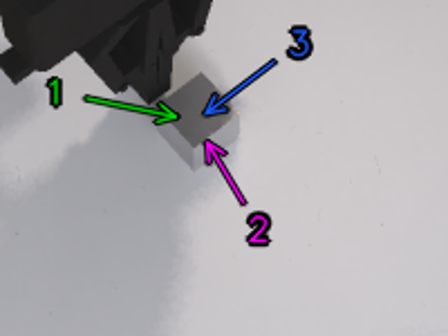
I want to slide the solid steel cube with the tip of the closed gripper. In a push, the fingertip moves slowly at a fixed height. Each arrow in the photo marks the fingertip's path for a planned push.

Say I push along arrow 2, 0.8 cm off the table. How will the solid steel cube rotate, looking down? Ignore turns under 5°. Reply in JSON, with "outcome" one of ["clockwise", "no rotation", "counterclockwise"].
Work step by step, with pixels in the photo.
The push goes from (243, 203) to (207, 142).
In the photo, it goes mostly up.
The center of mass is at (197, 122). Projected to the push's height, it's at (197, 127).
The push's line passes through the center of mass.
Pushing up, through the center of mass, slides it with almost no turn.
Answer: {"outcome": "no rotation"}
